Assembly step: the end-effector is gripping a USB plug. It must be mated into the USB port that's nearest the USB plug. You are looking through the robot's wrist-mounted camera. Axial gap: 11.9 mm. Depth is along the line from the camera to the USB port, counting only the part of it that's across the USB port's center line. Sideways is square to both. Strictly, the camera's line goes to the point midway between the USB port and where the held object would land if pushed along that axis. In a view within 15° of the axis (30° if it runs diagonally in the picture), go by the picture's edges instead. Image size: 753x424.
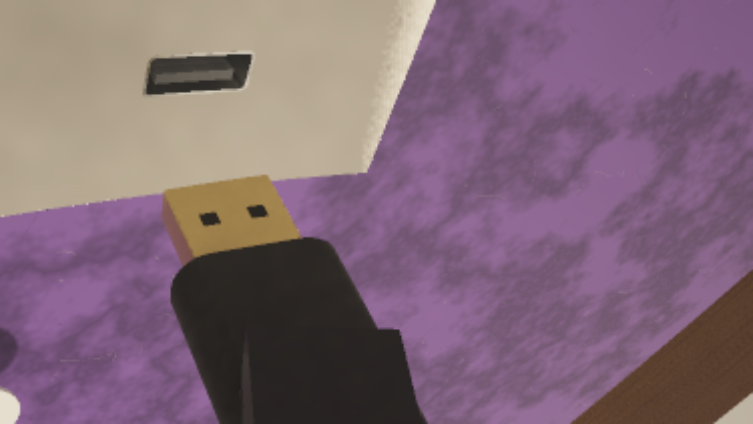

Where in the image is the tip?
x=214, y=195

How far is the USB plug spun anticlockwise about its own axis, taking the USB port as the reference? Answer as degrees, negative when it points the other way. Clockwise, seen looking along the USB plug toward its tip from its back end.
+7

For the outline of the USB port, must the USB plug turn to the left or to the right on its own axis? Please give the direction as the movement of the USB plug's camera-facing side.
Right

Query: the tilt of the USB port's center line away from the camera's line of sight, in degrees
42°

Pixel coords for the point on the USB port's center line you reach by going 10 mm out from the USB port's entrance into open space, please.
x=236, y=124

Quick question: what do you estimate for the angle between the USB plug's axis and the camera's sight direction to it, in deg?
47°

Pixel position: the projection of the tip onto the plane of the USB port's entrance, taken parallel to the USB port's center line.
x=173, y=132

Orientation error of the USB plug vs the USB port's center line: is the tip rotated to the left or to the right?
Right

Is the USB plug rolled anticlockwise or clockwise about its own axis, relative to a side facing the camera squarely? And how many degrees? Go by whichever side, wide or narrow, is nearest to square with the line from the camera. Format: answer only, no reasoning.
Clockwise, 24°

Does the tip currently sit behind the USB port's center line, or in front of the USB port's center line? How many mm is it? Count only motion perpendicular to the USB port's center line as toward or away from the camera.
Behind, 6 mm

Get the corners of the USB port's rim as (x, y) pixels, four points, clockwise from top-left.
x=151, y=58, x=253, y=53, x=243, y=88, x=144, y=95

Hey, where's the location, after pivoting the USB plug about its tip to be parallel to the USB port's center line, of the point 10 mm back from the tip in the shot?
x=252, y=256

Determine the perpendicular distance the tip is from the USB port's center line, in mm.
8 mm
